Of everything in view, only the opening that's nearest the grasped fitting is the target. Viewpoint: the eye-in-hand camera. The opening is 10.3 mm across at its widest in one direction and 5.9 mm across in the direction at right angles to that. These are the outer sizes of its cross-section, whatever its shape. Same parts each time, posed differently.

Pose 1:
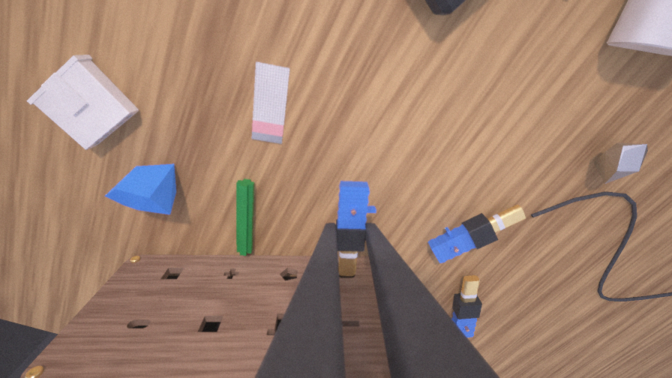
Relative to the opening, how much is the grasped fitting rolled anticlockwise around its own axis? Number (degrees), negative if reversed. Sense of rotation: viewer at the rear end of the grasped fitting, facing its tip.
0

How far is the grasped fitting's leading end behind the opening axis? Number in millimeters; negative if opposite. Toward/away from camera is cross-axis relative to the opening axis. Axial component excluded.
-3.0

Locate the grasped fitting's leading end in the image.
(346, 272)

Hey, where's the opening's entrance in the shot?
(346, 274)

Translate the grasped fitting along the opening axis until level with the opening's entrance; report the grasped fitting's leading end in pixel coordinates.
(346, 278)

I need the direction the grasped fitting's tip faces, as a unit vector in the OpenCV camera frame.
[-0.05, 0.91, 0.42]

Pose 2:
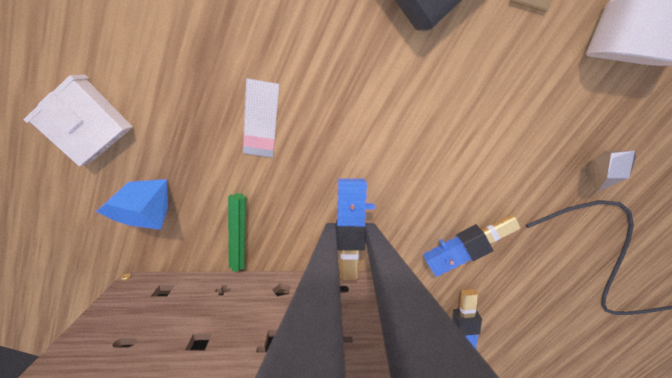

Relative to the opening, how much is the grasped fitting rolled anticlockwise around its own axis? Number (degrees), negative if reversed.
0

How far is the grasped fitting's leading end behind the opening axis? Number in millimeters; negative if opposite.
-1.9

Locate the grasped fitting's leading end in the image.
(348, 277)

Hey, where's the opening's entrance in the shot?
(340, 289)

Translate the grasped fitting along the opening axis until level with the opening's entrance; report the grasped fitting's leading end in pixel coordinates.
(348, 291)

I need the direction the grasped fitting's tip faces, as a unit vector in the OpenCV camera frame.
[-0.02, 0.97, 0.25]

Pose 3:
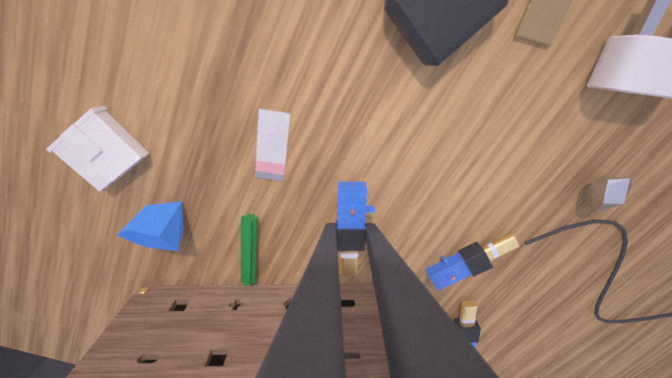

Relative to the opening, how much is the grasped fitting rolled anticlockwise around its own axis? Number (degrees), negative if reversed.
0

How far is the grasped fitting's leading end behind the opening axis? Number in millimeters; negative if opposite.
0.0

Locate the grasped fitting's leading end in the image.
(348, 272)

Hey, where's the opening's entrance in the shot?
(347, 303)

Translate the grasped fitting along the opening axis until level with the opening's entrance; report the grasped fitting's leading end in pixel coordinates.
(347, 303)

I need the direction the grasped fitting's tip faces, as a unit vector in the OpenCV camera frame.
[-0.02, 0.91, 0.42]

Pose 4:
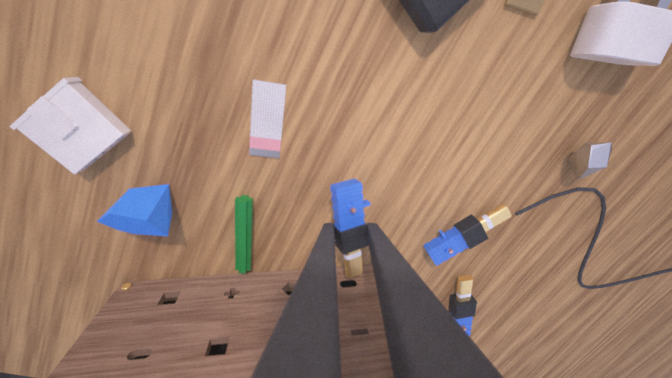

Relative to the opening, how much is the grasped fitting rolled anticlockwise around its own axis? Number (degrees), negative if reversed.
17

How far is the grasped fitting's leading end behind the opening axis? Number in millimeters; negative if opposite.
-2.7

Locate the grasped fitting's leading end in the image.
(354, 273)

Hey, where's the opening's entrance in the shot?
(348, 283)

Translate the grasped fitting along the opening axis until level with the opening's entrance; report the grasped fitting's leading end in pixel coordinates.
(353, 287)

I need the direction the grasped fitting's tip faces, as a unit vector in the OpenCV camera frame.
[0.10, 0.91, 0.39]

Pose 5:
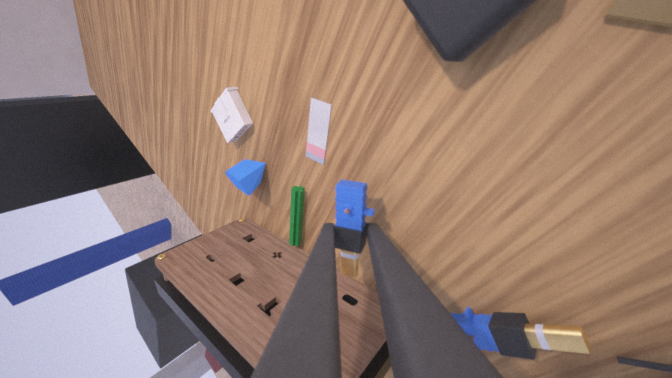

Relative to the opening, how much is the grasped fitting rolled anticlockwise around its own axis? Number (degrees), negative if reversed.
18

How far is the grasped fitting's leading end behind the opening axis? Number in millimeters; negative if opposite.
-1.3

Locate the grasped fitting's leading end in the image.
(349, 273)

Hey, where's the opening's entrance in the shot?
(349, 299)

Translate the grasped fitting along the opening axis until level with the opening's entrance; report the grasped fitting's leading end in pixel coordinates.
(348, 301)

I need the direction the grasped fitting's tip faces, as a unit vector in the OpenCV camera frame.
[0.00, 0.91, 0.41]
